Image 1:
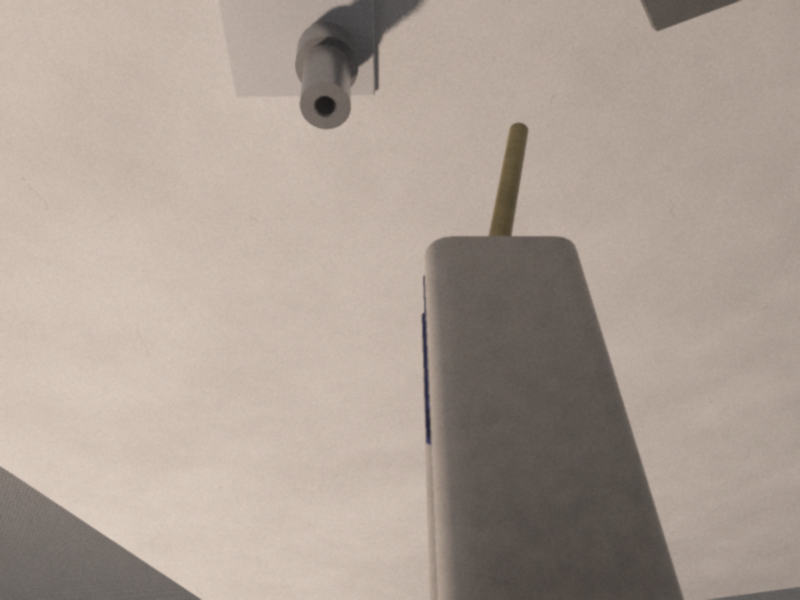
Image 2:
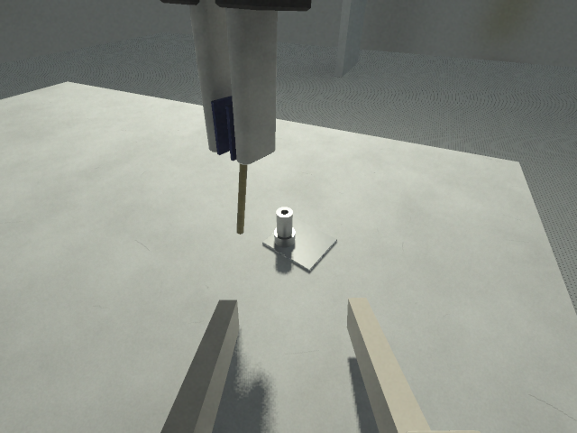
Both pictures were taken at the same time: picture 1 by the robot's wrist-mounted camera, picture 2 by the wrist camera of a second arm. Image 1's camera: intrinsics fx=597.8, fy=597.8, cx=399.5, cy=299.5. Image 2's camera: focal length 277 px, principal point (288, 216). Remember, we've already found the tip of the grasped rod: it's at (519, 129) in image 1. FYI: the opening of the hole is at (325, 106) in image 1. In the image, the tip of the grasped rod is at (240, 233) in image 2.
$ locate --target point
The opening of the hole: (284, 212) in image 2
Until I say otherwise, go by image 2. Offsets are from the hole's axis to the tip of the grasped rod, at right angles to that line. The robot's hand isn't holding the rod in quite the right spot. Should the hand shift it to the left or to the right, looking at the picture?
It should shift it to the right.
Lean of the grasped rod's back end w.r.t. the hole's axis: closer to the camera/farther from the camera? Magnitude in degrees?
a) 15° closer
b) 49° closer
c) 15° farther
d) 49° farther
c
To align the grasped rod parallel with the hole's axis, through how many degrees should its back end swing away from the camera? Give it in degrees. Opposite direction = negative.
-15
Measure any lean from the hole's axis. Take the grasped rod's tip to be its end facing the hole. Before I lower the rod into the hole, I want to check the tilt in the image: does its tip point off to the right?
No
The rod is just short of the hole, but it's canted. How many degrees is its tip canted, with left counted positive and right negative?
+8°
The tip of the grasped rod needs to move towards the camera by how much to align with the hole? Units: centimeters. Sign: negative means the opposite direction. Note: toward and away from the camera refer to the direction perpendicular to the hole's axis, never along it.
-3.0
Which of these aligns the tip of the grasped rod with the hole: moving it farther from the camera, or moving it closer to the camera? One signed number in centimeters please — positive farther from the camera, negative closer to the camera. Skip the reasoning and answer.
3.0
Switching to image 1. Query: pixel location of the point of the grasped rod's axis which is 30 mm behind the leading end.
(502, 224)
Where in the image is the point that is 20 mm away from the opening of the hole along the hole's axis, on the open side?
(323, 156)
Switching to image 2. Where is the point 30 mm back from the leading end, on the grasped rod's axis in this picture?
(242, 182)
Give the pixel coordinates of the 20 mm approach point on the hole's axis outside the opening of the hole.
(284, 188)
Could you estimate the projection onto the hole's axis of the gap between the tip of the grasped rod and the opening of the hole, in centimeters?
1.2 cm
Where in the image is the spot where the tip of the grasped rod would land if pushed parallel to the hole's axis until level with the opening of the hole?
(242, 247)
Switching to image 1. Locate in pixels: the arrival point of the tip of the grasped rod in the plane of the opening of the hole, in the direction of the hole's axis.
(508, 101)
